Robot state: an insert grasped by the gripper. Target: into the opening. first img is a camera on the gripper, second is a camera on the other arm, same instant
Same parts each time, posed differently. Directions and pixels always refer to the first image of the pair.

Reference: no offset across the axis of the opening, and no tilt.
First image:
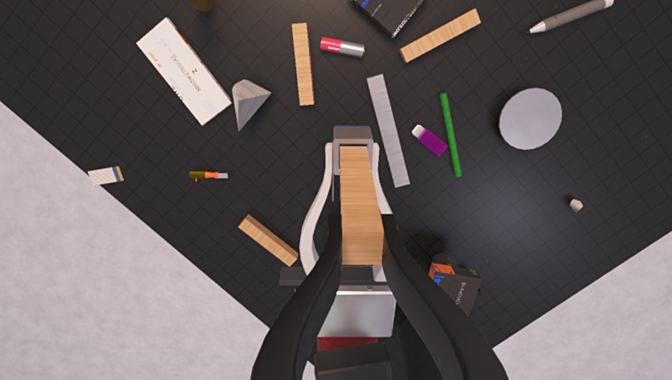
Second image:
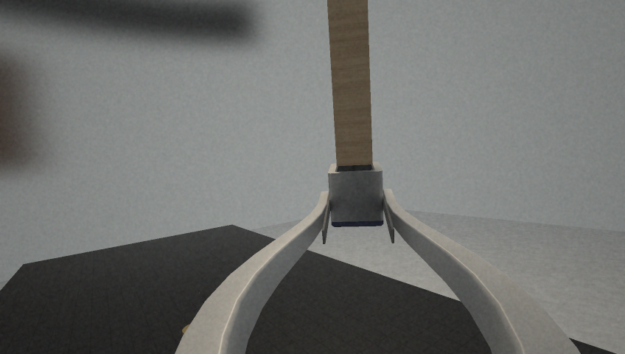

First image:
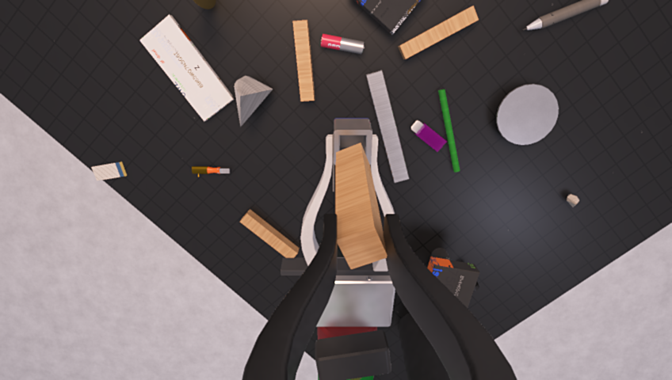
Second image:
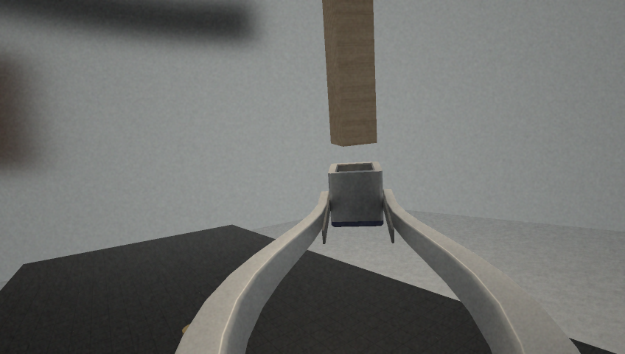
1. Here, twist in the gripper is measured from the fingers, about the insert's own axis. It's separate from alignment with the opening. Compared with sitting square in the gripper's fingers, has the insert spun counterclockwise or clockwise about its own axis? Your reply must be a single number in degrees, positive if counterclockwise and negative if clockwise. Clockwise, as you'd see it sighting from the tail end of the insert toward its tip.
+23

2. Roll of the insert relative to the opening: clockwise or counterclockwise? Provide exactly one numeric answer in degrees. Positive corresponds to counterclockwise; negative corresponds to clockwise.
+23

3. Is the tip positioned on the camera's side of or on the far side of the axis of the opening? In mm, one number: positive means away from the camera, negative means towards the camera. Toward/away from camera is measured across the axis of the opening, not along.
+2

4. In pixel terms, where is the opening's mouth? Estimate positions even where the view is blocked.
(352, 148)

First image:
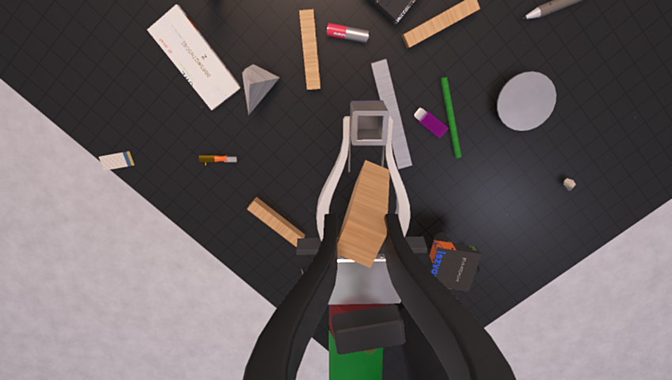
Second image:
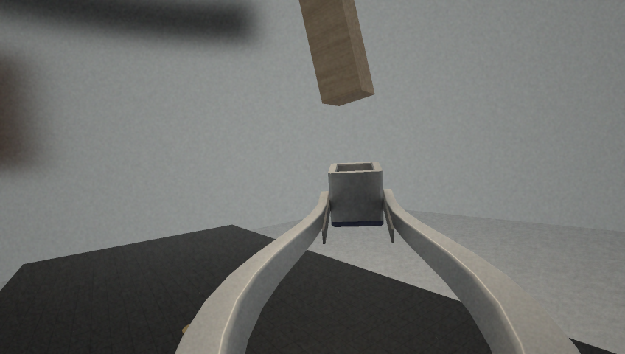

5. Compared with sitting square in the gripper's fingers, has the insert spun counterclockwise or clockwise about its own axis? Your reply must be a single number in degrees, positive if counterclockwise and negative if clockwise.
-21

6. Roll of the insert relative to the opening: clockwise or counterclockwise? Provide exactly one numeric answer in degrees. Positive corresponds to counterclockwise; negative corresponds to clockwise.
-20

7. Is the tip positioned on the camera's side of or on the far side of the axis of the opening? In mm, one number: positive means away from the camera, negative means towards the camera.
+19

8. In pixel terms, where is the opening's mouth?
(370, 128)

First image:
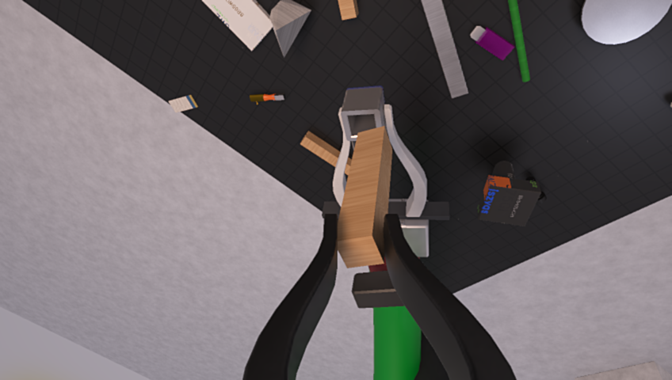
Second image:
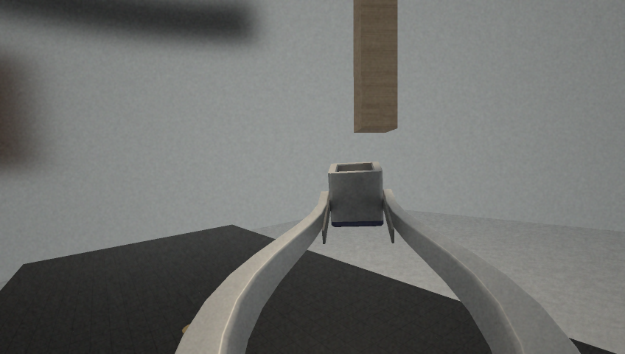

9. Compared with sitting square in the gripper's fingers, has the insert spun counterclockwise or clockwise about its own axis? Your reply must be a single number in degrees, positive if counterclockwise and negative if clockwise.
+21

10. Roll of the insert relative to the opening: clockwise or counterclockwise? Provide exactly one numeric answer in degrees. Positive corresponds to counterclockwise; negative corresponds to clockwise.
+12

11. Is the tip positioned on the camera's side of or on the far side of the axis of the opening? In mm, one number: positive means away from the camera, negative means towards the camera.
-4

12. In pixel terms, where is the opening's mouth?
(362, 126)
